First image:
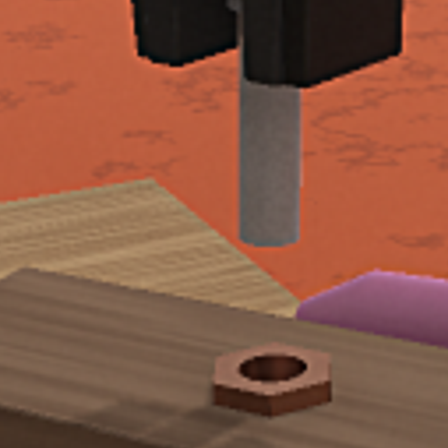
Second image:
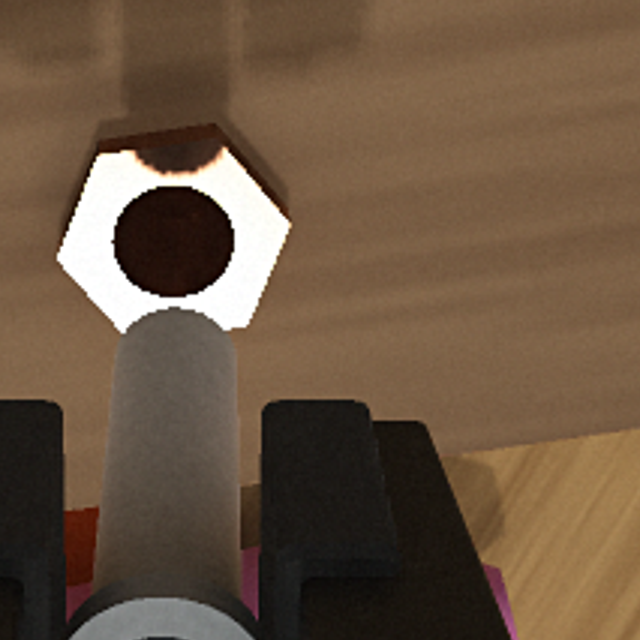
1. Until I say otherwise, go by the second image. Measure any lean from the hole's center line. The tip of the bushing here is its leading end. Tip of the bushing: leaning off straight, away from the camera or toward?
Toward

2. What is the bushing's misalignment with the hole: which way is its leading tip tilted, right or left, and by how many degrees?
Right, 2 degrees

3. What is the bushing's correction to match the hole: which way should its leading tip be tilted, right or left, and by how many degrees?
Left, 2 degrees

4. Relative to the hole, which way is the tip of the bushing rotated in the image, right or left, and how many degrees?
Right, 2 degrees
